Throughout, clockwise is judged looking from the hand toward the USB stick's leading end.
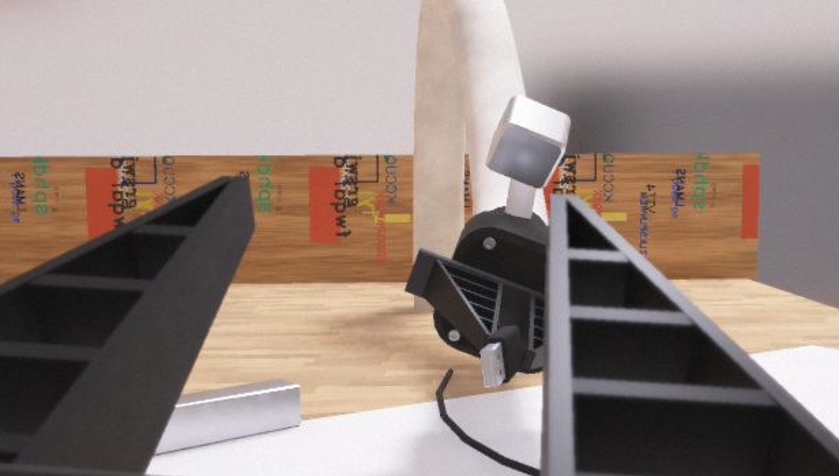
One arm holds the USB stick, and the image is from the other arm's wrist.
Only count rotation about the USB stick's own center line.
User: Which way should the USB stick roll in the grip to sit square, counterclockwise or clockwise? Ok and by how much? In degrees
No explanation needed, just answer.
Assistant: Counterclockwise, 29 deg

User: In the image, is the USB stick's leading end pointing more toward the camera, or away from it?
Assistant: Toward
